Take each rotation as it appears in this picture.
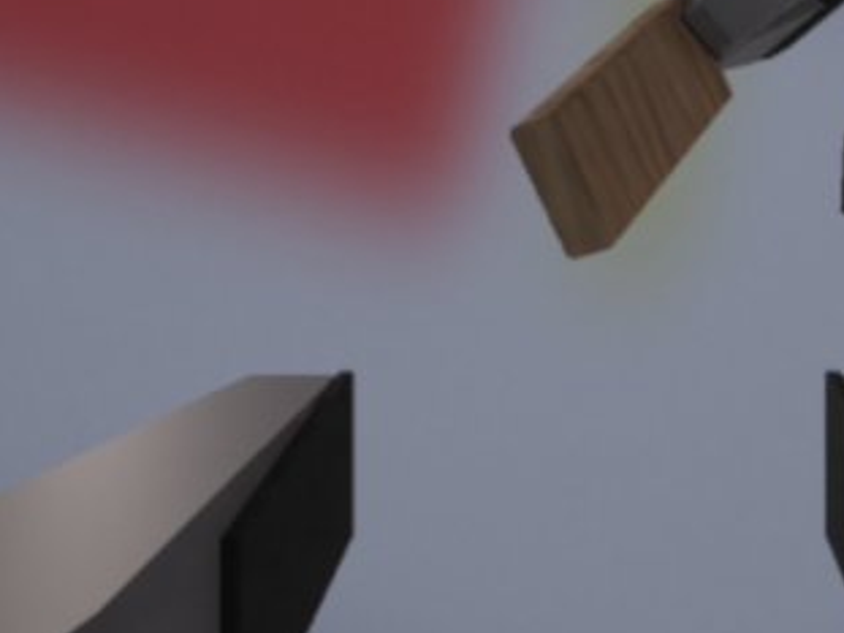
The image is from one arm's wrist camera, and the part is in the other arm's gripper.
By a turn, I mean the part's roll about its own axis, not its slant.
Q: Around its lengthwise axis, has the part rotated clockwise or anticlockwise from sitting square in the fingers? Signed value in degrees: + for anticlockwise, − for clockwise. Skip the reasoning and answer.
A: -18
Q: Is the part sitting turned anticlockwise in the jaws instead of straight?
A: No
